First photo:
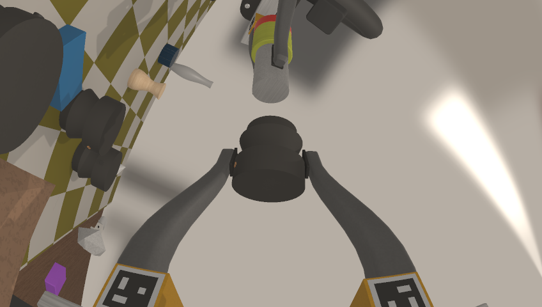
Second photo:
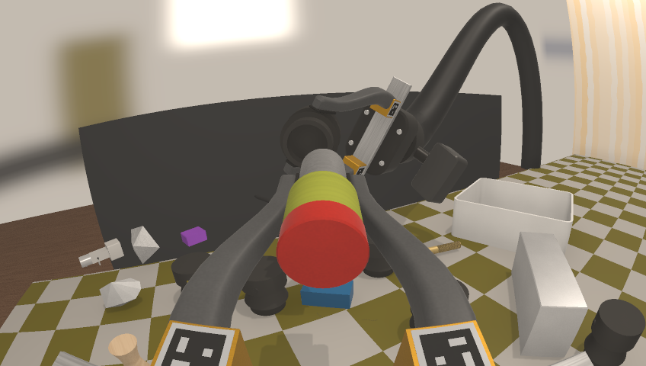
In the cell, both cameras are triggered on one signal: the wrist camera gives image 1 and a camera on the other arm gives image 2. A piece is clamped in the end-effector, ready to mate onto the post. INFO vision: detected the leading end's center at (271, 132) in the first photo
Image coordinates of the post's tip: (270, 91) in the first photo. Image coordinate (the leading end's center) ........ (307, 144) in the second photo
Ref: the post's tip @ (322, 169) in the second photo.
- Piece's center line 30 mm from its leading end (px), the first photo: (268, 177)
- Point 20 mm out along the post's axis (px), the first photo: (269, 118)
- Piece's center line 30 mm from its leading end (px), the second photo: (312, 133)
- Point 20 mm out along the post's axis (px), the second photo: (322, 155)
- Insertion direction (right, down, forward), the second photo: [0.00, 0.44, -0.90]
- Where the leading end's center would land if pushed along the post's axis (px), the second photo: (304, 158)
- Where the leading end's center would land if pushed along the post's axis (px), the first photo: (272, 102)

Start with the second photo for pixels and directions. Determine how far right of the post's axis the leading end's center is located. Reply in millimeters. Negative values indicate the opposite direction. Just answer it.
-9.5

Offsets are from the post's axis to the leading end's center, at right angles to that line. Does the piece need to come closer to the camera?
No.

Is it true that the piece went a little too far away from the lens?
No

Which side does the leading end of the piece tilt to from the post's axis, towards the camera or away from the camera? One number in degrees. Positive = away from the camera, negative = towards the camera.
-4

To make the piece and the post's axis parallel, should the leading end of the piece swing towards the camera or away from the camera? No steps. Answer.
Away

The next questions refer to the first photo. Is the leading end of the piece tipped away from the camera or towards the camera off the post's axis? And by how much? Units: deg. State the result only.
Away, 6°
